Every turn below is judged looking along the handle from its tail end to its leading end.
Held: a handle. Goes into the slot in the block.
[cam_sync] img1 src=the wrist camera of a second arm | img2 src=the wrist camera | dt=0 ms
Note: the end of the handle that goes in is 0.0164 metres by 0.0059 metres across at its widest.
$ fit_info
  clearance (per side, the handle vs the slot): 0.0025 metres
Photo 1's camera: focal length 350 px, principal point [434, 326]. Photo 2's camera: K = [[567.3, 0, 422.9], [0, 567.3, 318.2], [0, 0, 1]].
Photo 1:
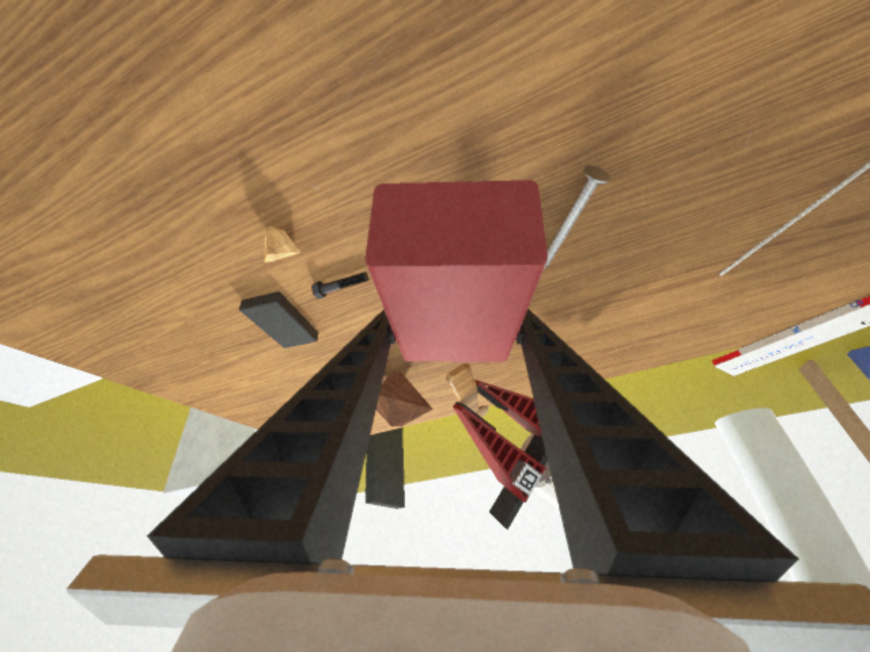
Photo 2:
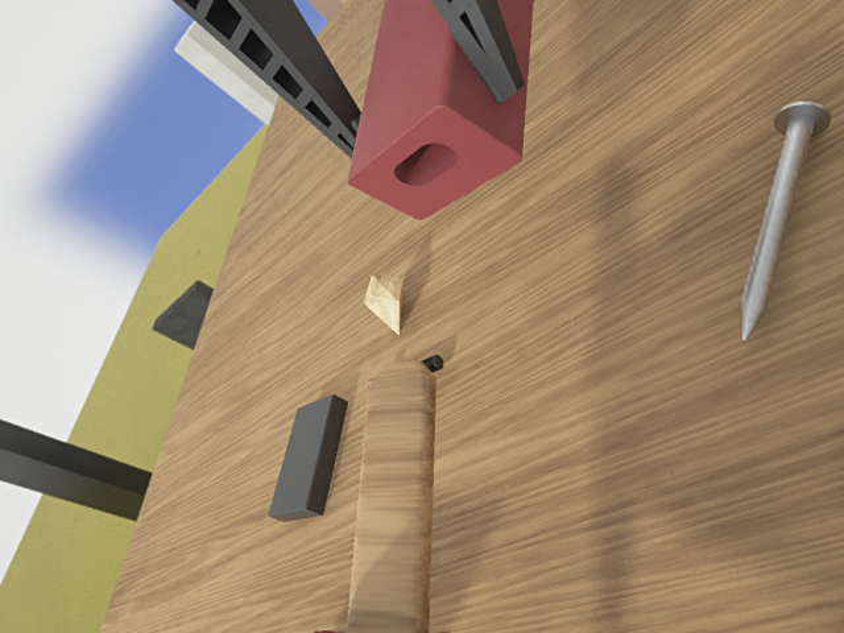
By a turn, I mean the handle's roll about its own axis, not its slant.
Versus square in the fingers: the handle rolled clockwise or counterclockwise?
counterclockwise
